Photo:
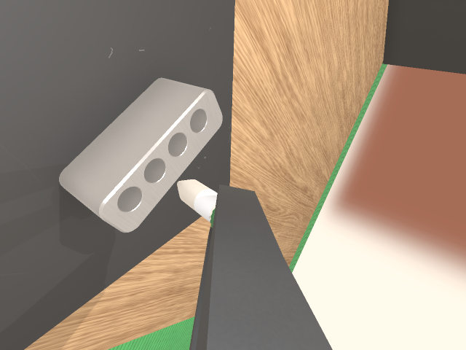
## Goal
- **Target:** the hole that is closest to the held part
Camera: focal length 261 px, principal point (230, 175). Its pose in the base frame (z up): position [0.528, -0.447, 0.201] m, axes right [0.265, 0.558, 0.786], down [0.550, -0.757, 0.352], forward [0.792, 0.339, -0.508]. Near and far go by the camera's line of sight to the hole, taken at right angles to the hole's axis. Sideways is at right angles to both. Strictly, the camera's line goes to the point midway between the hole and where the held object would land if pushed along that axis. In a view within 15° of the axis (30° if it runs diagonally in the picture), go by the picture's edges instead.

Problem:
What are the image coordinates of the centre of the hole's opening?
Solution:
(155, 171)
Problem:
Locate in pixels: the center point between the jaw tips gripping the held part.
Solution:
(230, 212)
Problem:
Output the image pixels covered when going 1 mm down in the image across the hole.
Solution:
1.4
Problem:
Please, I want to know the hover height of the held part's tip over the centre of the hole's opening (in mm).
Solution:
24.1 mm
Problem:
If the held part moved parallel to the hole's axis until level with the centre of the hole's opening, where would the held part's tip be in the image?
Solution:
(155, 170)
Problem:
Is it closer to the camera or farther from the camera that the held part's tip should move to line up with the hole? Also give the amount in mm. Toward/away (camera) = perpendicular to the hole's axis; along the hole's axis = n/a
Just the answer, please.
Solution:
closer, 0.1 mm
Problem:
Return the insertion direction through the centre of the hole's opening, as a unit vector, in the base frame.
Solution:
[0.00, 0.00, -1.00]
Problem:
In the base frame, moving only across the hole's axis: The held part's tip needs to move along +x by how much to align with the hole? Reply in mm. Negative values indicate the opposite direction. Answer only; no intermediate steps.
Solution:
0.0
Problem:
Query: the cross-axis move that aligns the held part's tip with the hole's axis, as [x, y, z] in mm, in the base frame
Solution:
[0.0, -0.2, 0.0]
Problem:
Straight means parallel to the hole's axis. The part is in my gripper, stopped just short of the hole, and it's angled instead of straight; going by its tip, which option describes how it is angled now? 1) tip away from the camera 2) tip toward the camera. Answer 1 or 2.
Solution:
1
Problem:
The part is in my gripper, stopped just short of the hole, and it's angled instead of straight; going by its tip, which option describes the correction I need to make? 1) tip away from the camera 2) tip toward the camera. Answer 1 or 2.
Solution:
2
